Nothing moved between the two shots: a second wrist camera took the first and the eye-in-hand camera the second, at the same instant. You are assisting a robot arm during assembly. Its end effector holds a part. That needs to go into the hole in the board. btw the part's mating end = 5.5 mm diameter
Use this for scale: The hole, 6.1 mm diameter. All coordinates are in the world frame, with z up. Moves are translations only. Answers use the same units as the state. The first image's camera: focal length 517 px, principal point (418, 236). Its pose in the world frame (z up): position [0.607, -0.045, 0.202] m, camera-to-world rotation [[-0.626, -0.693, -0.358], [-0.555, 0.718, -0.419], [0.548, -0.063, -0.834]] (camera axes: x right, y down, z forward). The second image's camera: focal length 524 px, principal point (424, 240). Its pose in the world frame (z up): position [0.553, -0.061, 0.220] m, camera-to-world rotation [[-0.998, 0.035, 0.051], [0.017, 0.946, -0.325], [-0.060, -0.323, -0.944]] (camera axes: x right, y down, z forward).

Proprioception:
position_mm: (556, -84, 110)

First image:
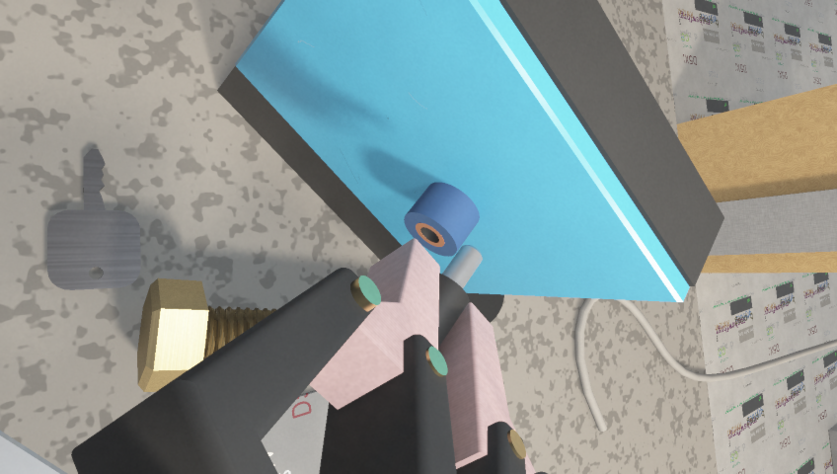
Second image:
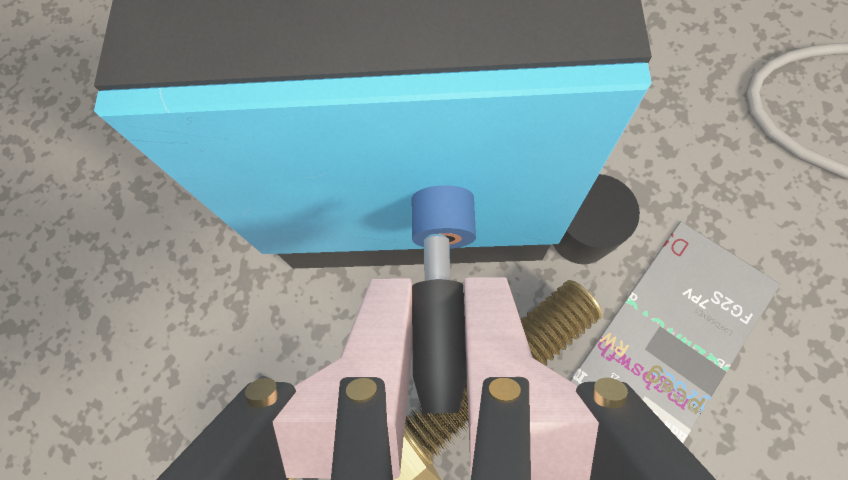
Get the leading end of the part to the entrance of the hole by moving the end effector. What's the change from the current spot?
(-1, -9, -27)

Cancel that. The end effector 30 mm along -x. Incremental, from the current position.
(-30, 0, 0)
